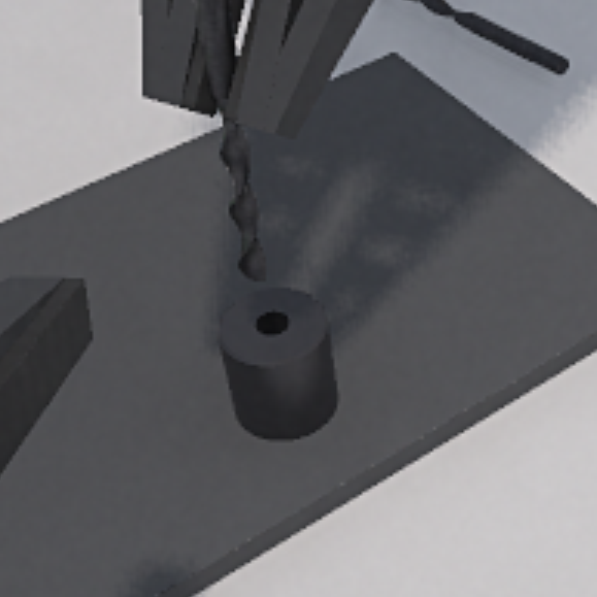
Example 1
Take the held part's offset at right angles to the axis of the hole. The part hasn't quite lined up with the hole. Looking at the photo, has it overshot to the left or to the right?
It has overshot to the left.

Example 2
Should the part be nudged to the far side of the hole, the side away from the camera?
Yes

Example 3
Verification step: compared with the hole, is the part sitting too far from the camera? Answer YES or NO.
NO

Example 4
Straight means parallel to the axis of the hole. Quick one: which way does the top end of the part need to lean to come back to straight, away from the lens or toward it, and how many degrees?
Away from the lens, 3°

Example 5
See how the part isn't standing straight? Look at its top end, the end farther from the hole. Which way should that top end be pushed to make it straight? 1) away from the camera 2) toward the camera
1

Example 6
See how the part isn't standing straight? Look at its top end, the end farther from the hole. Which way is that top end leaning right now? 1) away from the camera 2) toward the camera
2
